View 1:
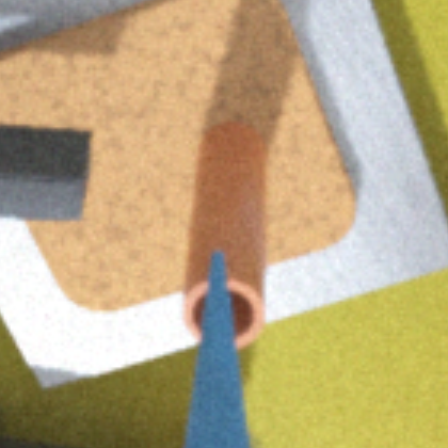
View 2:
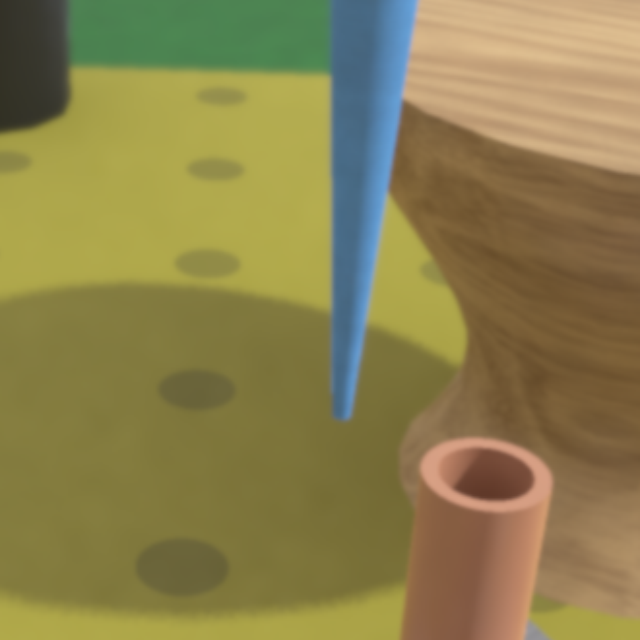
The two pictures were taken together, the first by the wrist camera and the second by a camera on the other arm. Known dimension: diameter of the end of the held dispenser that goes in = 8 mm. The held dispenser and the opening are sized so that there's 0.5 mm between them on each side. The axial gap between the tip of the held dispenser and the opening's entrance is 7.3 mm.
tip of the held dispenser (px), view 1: (217, 255)
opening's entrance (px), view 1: (223, 315)
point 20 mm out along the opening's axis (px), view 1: (217, 401)
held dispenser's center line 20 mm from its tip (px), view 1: (217, 343)
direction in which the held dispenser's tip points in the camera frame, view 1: [-0.02, -0.49, 0.87]
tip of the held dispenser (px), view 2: (341, 415)
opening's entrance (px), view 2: (486, 473)
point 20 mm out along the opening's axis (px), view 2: (515, 281)
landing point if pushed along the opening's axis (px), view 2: (335, 482)
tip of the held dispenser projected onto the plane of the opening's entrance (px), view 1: (219, 227)
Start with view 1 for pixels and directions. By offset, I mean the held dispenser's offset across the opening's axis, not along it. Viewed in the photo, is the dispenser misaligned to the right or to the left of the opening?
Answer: Left
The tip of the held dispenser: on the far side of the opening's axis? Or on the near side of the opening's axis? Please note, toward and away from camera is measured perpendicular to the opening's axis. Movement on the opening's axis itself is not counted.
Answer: near side
